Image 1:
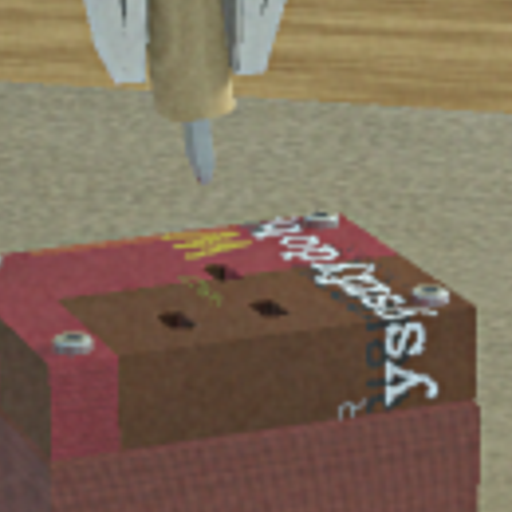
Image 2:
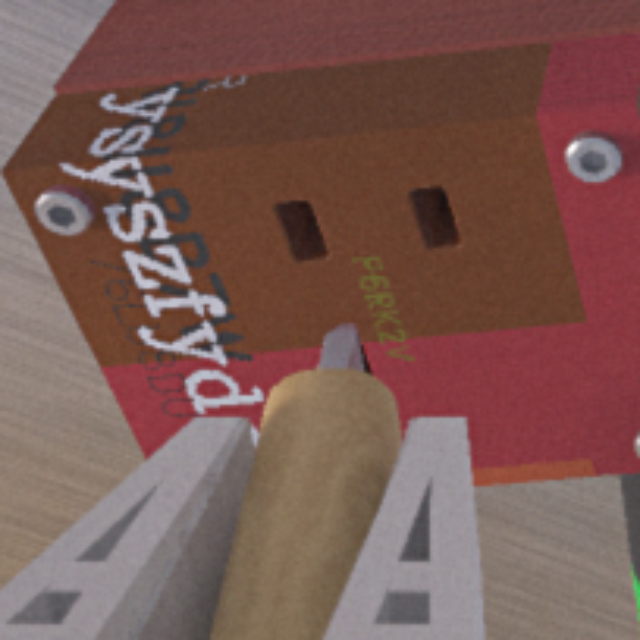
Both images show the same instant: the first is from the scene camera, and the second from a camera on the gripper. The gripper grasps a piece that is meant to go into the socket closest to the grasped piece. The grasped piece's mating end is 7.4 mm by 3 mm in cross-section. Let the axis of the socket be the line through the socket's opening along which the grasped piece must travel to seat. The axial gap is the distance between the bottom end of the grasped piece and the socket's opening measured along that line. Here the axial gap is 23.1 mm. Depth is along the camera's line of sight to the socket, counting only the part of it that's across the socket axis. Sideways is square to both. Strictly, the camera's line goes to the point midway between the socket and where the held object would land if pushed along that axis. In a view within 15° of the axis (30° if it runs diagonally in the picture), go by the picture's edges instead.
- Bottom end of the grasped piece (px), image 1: (202, 180)
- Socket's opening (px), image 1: (175, 320)
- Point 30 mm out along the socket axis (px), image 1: (173, 133)
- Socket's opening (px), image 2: (435, 219)
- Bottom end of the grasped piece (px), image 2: (350, 339)
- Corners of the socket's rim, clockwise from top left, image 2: (408, 191), (444, 187), (462, 246), (427, 250)
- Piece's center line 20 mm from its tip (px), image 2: (323, 490)
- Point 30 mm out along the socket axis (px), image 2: (379, 414)
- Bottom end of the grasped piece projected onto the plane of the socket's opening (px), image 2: (397, 195)
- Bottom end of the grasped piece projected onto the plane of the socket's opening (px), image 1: (204, 324)

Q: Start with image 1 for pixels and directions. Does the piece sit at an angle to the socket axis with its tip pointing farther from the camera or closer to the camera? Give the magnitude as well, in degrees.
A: 4 degrees farther

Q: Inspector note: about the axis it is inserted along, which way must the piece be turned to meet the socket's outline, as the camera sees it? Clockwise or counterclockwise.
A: counterclockwise

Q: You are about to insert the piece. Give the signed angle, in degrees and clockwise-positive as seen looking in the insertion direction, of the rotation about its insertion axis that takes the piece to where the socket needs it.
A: -7°

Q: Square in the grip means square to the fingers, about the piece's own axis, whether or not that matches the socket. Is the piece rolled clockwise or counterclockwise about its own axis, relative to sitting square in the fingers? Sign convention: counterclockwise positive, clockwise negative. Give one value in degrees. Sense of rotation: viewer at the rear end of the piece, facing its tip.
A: 0

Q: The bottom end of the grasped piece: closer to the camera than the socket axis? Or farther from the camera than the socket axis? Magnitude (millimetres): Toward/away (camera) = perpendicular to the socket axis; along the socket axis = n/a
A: 2.3 mm closer

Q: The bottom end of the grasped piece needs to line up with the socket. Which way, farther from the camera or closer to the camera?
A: Farther

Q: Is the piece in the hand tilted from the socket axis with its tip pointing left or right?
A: Right

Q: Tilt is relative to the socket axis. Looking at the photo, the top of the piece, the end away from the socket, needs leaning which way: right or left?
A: right

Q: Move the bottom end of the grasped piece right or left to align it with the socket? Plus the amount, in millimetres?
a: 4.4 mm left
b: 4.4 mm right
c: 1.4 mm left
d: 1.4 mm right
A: a

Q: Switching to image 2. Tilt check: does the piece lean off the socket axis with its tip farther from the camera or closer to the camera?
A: Farther

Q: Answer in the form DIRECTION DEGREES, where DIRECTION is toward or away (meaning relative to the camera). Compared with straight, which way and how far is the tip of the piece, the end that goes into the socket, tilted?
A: away 4
